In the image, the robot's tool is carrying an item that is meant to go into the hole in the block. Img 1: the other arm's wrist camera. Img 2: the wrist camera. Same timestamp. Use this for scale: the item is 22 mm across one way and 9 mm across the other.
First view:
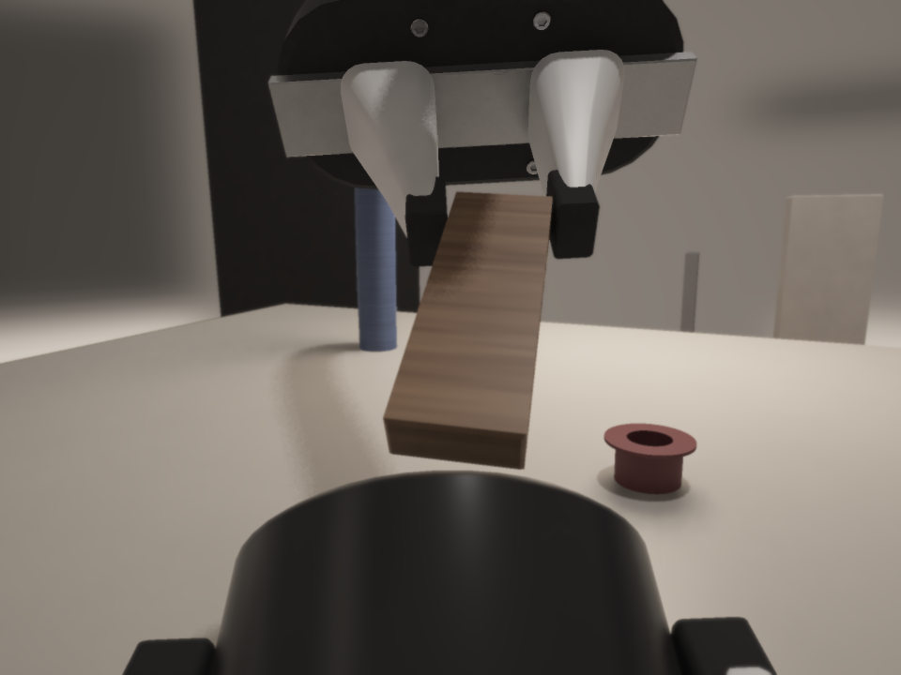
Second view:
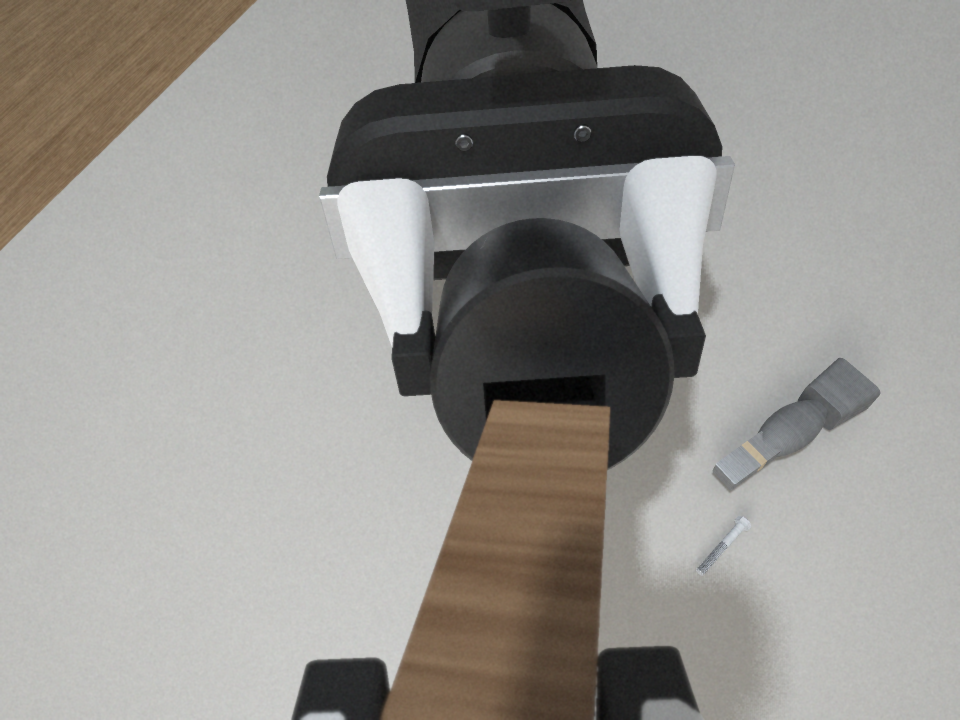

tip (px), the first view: (453, 447)
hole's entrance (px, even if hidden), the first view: (457, 592)
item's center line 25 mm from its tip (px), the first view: (477, 337)
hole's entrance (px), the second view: (545, 406)
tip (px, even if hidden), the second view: (551, 421)
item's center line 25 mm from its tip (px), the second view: (535, 503)
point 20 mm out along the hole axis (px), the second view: (554, 455)
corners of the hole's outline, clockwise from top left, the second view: (482, 382), (605, 374), (605, 428), (487, 436)
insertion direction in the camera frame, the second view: [-0.01, -0.43, 0.90]
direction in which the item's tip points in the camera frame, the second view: [0.20, -0.45, 0.87]
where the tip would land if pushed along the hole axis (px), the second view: (542, 376)
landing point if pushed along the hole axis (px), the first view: (458, 567)
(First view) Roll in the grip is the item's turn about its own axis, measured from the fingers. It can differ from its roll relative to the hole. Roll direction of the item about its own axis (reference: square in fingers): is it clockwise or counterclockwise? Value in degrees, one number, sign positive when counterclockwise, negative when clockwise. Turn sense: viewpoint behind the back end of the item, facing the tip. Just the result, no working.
0
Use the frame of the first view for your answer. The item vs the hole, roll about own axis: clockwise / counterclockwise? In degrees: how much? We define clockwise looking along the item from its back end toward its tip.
1° clockwise
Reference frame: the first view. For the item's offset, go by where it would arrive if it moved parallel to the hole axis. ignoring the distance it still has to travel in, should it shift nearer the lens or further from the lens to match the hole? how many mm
further from the lens, 7.5 mm
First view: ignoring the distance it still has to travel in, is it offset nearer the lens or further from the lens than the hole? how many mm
nearer the lens, 7.5 mm
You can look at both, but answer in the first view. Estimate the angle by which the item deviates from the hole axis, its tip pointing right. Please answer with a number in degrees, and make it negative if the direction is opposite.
-12
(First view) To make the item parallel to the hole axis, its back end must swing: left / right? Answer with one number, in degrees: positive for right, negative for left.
-12
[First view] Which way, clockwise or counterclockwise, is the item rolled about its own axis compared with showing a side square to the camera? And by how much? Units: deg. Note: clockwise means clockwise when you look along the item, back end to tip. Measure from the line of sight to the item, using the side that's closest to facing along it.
9° clockwise
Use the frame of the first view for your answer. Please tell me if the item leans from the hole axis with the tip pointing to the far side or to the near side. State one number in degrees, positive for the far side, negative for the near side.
-1
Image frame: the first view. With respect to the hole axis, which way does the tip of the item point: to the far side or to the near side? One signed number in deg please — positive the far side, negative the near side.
-1
